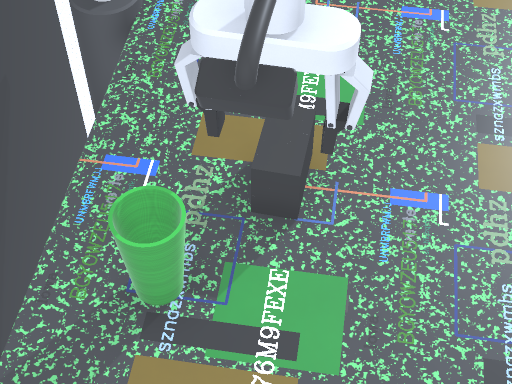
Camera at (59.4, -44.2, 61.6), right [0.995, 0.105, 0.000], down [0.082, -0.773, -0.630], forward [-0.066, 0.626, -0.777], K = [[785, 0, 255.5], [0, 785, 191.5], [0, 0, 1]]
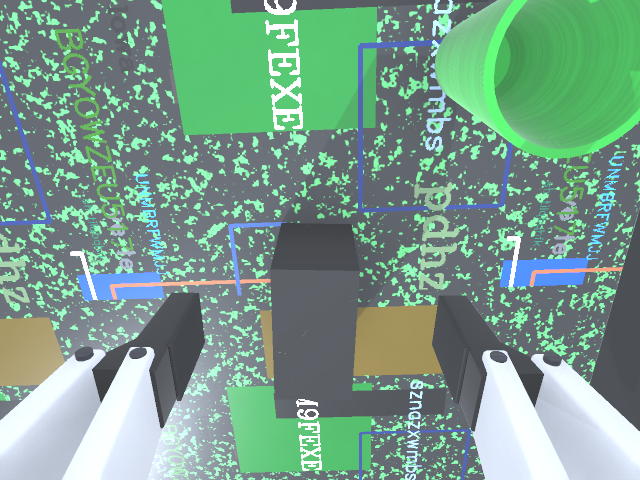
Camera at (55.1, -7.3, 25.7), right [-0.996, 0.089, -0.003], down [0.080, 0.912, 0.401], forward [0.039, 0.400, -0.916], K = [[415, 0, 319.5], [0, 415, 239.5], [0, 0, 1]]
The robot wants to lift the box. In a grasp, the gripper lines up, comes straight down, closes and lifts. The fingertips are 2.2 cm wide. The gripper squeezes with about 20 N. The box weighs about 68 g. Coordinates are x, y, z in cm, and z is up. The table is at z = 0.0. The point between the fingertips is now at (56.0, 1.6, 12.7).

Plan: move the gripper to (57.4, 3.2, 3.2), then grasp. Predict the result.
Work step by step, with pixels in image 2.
Open fingertips: (225, 251) and (370, 253)
Their height above the table: 3.2 cm
Way in: clear.
The fingers overlap it by 3.4 cm from their tips.
Width at the pads: 4.7 cm
Once gripped, the pads press on it head-on.
Weight: about 68 g
Center of mass: (314, 307), 3.9 cm horizontally from the middle of where it's gripped
The pads can hold that.
Answer: It's held firmly, and lifts cleanly.
